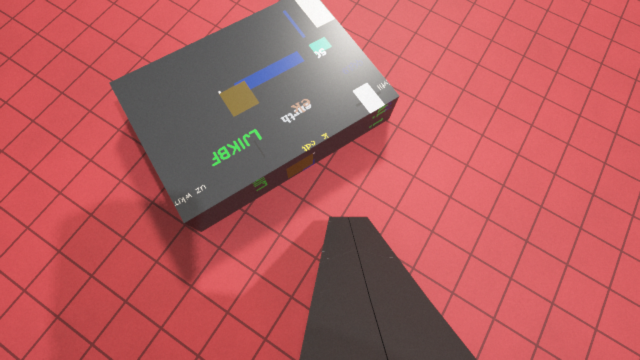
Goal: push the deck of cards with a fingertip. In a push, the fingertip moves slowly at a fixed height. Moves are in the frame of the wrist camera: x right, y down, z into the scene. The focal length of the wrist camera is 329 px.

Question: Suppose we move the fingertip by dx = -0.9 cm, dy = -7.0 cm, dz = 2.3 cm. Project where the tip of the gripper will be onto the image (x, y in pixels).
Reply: (320, 50)

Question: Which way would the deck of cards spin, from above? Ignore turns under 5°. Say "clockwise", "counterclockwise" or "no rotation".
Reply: counterclockwise
